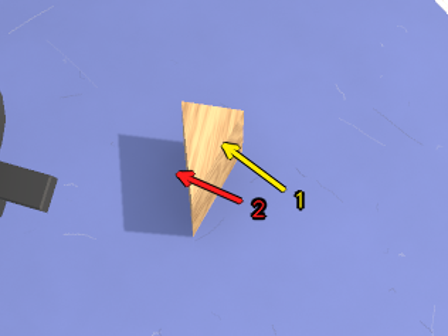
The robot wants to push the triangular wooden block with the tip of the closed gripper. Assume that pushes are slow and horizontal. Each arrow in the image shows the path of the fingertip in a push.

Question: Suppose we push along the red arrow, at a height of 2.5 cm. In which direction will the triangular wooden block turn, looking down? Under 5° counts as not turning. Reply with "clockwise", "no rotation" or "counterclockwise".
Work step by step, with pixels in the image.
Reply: The push goes from (239, 200) to (179, 174).
In the image, it goes mostly left.
The center of mass is at (206, 156). Projected to the push's height, it's at (206, 151).
The push's line passes below the center of mass.
Pushing left, below the center of mass, turns it clockwise.
Answer: clockwise
